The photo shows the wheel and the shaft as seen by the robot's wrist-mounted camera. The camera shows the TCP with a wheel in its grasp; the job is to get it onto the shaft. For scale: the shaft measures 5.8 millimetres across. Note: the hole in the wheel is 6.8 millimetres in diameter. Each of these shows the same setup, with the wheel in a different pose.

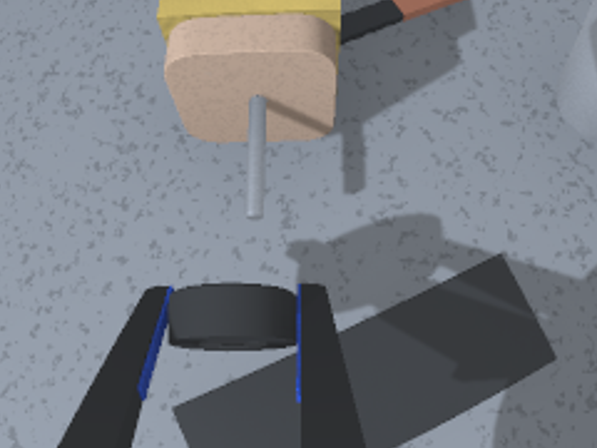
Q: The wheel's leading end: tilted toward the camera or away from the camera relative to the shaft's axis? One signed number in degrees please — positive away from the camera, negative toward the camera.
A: -1

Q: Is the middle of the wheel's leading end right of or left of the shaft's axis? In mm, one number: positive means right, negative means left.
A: -5.5

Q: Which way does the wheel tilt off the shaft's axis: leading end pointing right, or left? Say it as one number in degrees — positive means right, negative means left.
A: -1
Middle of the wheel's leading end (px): (233, 296)
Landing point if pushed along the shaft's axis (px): (236, 207)
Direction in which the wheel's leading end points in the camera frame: [-0.03, -0.96, 0.27]

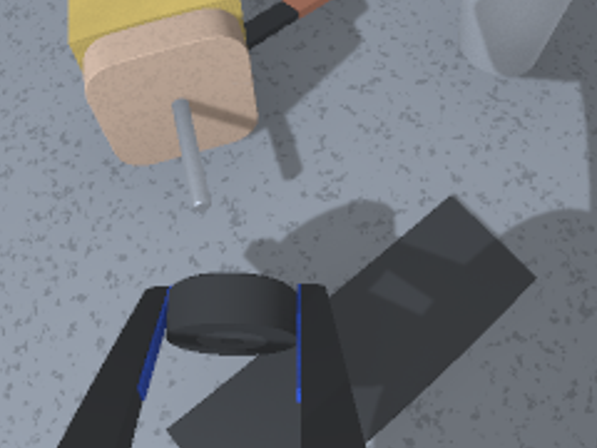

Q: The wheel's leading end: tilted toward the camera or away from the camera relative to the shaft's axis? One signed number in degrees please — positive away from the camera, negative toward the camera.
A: -2

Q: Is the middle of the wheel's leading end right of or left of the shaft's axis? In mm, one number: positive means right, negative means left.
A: 2.7

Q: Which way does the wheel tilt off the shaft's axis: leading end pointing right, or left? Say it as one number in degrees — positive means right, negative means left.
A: 15
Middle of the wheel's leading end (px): (233, 294)
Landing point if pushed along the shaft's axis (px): (210, 202)
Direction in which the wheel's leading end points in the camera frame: [-0.02, -0.92, 0.39]
